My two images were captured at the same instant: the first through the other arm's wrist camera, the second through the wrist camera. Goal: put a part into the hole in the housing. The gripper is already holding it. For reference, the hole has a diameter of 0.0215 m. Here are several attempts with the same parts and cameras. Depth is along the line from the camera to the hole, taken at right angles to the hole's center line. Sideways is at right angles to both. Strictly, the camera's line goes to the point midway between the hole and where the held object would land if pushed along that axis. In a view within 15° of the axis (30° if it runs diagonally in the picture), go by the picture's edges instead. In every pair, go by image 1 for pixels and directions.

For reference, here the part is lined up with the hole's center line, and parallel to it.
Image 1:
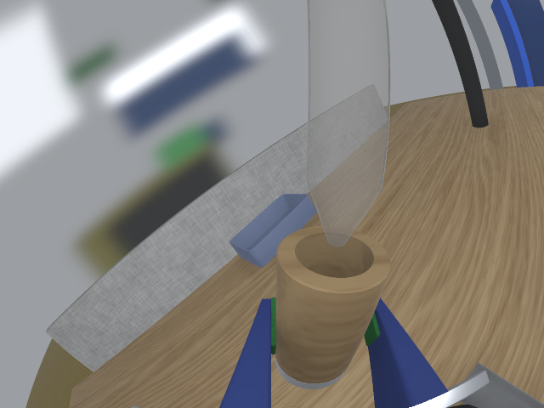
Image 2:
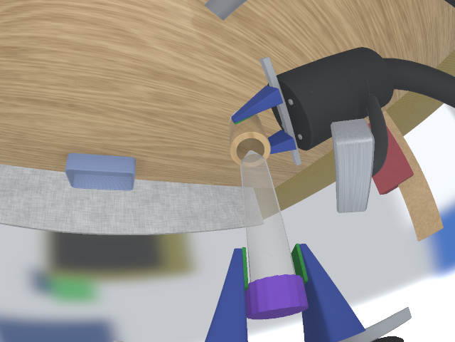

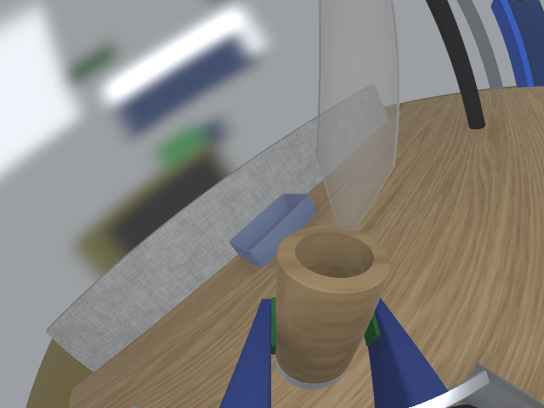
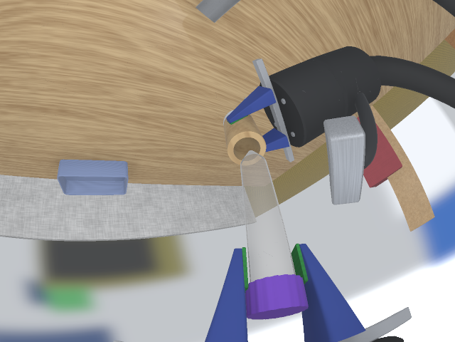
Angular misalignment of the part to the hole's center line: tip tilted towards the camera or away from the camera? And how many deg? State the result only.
towards, 4 deg

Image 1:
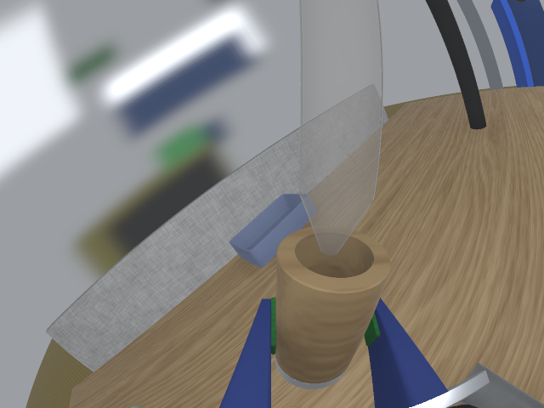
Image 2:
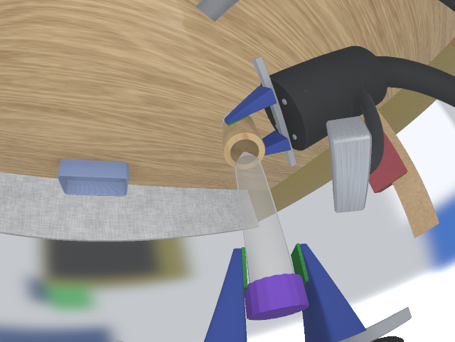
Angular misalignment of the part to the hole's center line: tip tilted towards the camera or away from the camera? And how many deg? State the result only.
0 deg
